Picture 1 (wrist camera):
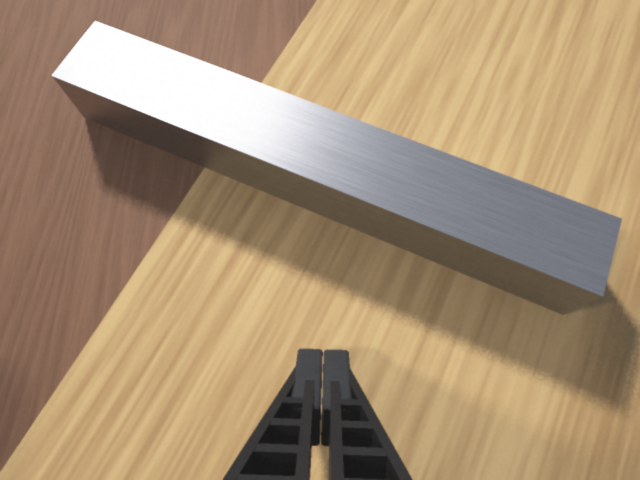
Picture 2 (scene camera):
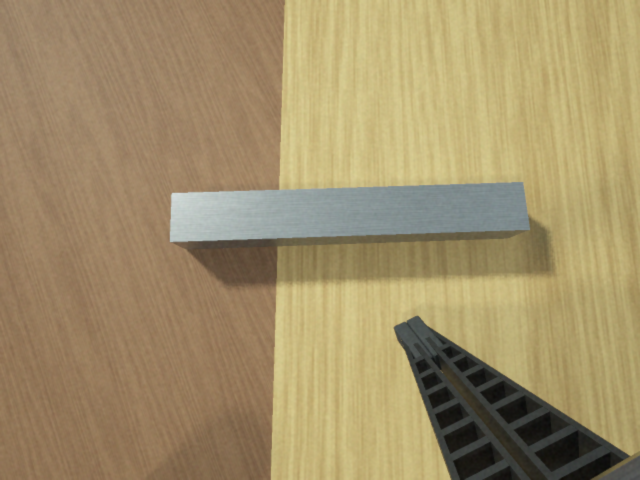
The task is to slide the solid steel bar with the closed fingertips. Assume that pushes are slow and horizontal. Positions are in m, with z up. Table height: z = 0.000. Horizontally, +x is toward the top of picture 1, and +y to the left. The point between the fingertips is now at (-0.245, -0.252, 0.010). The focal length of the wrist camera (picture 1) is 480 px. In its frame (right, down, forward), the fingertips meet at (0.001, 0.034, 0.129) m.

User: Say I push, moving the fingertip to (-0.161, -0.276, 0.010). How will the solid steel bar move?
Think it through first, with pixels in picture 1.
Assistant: The push goes from (322, 365) to (393, 105).
In picture 1, it goes mostly up.
The center of mass is at (319, 161).
The push's line passes right of the center of mass.
Pushing up, right of the center of mass, turns it counterclockwise.
Answer: It slides, and turns counterclockwise by about 30° (seen from above).
